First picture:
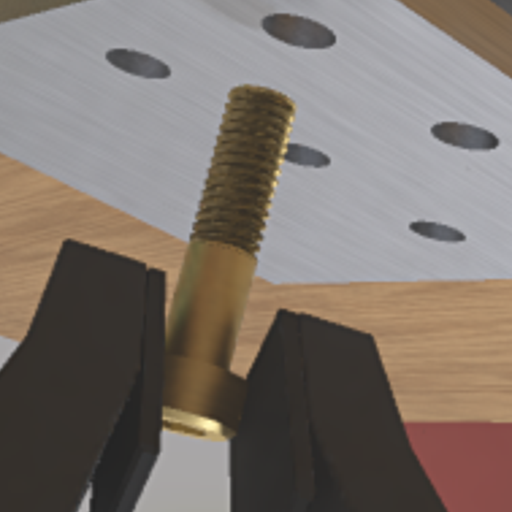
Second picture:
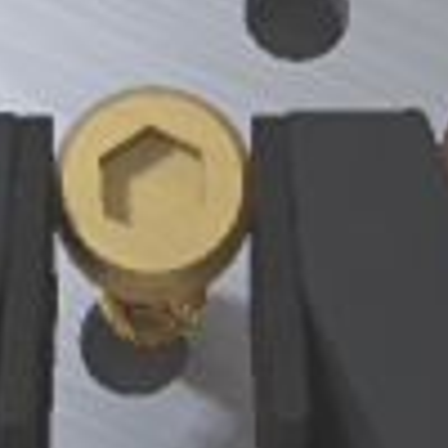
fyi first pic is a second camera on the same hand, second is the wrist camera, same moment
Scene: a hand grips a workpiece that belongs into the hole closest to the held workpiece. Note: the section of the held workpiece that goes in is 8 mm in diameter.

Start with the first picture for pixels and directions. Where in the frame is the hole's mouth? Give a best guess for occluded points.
(298,31)

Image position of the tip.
(263,98)

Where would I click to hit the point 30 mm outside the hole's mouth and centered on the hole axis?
(231,287)

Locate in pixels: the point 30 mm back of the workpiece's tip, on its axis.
(194,359)

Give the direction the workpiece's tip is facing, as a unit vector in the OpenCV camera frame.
[0.24, -0.92, 0.31]

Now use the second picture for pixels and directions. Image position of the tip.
(153,293)

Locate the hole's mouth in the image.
(135,340)

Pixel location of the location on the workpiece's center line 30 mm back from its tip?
(152,207)

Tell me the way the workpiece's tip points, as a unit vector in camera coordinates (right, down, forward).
[-0.03, 0.32, 0.95]

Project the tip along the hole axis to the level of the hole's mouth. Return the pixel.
(153,311)

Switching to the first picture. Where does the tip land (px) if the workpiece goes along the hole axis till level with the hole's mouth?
(280,33)

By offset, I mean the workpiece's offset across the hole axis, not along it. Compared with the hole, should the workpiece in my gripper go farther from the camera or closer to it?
It should go closer to the camera.

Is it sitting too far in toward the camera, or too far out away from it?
Too far out away from it

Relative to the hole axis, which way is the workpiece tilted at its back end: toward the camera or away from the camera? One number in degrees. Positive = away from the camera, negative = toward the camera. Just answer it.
0

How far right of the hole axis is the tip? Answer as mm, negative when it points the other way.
-2
